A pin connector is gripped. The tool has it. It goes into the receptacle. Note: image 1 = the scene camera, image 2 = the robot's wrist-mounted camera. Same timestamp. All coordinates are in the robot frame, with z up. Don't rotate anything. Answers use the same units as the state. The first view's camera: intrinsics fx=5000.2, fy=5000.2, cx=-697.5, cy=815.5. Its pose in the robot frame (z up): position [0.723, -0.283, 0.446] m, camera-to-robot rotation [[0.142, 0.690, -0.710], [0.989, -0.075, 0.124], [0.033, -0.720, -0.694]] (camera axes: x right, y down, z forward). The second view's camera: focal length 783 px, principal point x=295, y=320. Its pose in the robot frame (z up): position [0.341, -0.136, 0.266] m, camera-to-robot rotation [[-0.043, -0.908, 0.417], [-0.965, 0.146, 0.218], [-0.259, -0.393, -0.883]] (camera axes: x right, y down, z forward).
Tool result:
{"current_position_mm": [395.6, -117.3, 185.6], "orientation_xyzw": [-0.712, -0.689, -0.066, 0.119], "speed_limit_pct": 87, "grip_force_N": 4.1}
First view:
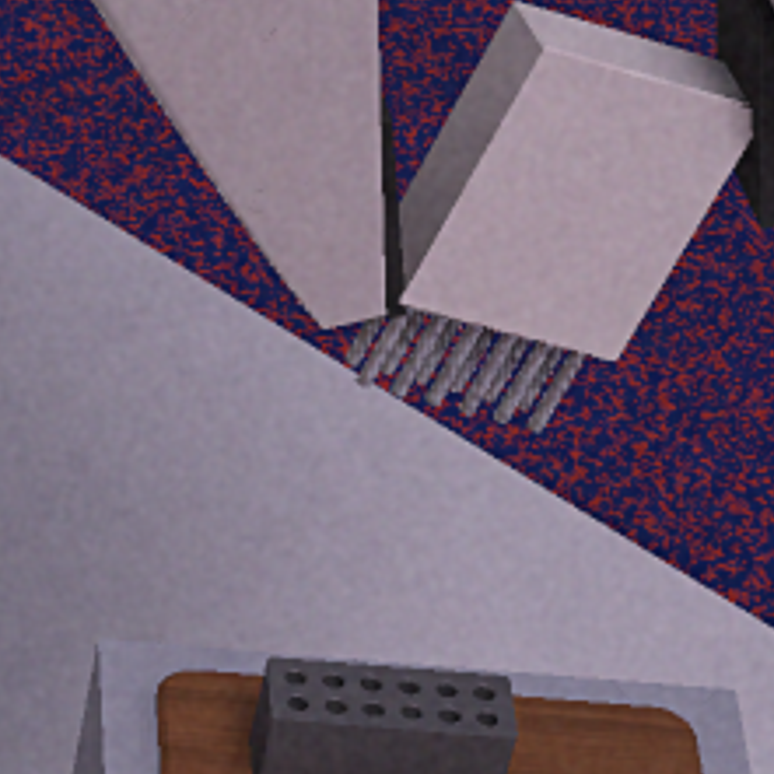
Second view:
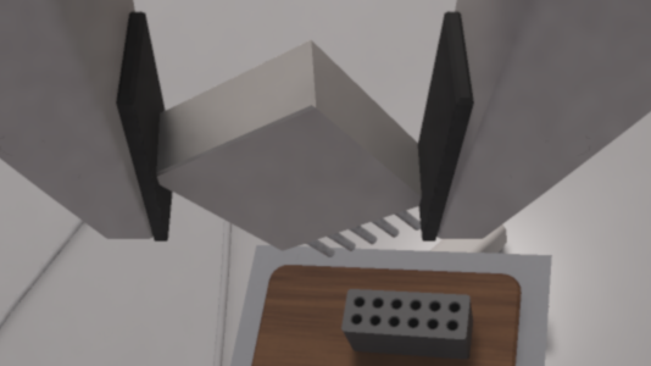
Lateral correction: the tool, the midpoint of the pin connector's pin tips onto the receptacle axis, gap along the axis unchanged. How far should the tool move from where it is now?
[1.8, 1.3, 0.0]
